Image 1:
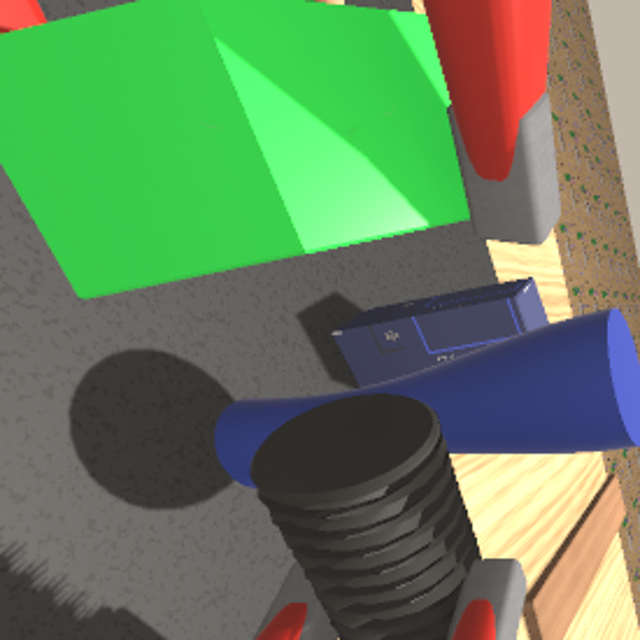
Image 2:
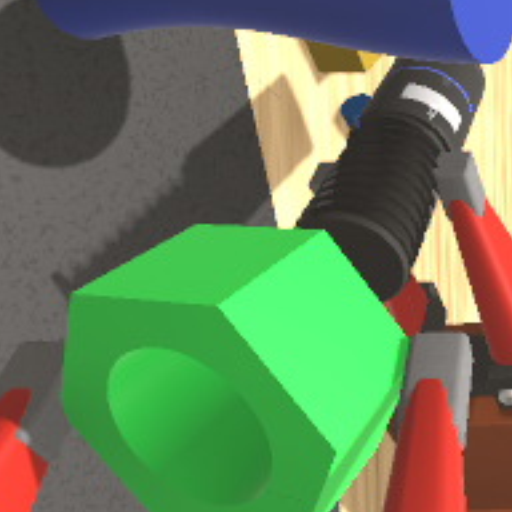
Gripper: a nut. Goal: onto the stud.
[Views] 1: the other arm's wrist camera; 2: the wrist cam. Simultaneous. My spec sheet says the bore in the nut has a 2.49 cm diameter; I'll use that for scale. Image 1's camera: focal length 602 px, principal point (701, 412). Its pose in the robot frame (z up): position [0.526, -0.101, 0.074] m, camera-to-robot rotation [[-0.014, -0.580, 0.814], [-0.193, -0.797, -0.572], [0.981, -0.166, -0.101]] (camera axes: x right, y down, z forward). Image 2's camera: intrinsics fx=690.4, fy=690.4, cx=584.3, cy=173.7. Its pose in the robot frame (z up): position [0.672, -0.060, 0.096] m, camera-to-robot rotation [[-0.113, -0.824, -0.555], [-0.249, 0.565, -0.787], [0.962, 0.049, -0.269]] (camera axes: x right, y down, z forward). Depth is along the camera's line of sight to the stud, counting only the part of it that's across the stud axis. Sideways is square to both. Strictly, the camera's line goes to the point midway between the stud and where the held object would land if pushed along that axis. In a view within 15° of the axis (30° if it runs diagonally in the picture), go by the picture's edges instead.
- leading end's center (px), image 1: (316, 250)
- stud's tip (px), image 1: (347, 438)
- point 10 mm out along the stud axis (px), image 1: (320, 375)
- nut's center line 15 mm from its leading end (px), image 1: (259, 114)
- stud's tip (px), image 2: (346, 264)
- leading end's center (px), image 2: (291, 338)
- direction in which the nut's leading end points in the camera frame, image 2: [0.27, -0.36, 0.89]
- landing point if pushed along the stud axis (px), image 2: (343, 239)
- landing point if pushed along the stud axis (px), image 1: (376, 412)

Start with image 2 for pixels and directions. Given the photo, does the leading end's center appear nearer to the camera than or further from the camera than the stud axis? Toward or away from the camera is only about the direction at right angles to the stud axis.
nearer

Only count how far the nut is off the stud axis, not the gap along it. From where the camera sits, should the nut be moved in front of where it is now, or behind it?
behind

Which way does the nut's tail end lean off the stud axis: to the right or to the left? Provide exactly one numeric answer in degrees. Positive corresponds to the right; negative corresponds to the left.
-17

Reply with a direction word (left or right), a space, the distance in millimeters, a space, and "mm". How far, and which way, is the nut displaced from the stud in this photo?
left 2.5 mm

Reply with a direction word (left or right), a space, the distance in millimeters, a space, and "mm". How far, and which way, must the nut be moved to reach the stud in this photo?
right 2.5 mm

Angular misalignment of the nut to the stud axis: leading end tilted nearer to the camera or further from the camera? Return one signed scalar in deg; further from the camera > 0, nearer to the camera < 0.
4

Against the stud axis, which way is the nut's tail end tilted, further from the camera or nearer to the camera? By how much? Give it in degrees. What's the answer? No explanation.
4° nearer
